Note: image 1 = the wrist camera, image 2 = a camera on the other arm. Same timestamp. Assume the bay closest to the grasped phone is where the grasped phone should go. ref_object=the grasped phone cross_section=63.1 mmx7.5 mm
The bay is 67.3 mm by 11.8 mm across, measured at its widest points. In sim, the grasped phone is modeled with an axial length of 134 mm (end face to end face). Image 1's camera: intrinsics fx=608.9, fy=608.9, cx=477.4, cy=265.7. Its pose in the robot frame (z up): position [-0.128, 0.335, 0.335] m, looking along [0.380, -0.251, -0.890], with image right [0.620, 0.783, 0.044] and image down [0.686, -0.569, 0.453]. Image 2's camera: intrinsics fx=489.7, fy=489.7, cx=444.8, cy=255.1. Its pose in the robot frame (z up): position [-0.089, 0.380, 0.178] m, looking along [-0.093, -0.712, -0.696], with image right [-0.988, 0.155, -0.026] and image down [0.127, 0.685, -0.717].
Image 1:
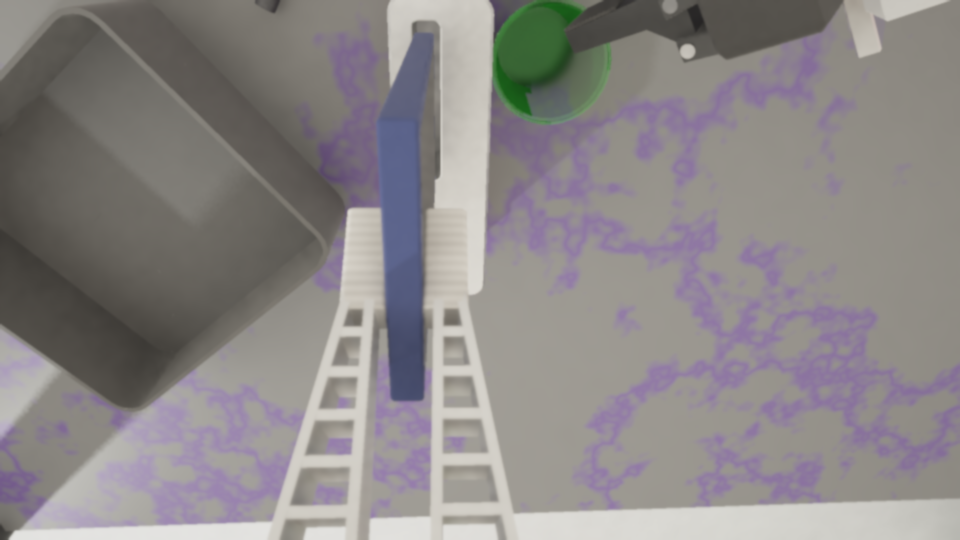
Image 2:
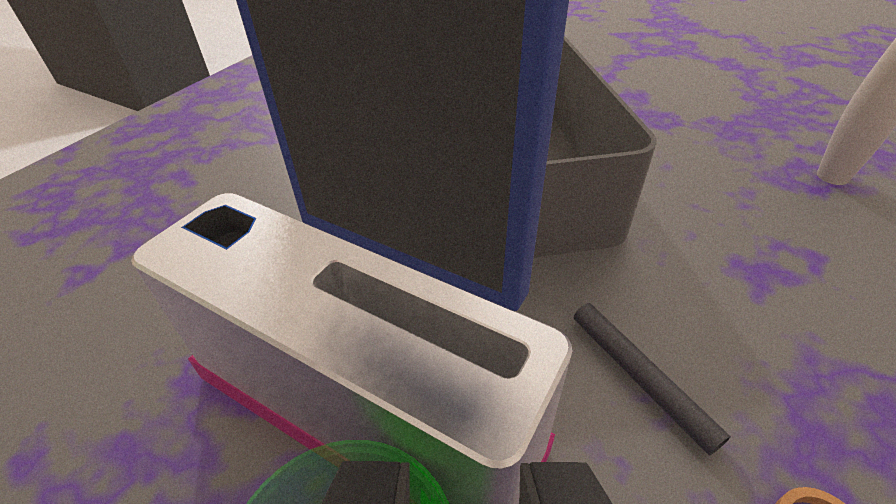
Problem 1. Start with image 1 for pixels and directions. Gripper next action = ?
It's lined up and straight, so push it straight in.
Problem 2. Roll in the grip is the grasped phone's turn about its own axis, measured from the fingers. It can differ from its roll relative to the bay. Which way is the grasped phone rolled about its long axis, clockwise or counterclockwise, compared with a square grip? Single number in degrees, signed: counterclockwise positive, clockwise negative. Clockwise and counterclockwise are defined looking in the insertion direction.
0
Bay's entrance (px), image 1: (426, 105)
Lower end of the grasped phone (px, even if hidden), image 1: (425, 117)
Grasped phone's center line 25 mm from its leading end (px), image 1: (422, 134)
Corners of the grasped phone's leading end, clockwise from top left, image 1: (415, 33), (432, 34), (433, 192), (418, 191)
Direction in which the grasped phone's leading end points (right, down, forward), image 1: [-0.04, -0.45, 0.89]
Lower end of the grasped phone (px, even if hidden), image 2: (406, 255)
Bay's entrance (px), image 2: (412, 312)
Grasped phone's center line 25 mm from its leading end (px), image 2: (396, 170)
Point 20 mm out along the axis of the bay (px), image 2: (407, 261)
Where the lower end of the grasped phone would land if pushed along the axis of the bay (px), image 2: (412, 312)
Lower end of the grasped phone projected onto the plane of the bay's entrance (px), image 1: (426, 105)
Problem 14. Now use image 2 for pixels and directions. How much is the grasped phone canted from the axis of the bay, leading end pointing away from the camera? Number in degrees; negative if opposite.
0
